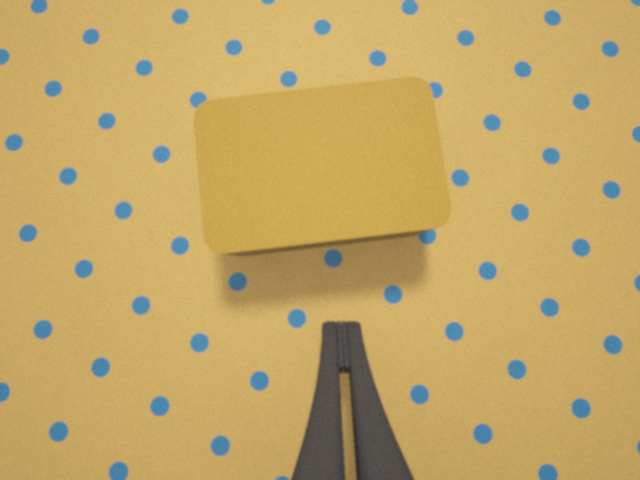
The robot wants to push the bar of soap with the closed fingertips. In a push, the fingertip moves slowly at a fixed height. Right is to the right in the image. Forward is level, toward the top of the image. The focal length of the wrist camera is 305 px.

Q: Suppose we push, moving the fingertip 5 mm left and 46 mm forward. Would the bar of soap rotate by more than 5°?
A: No
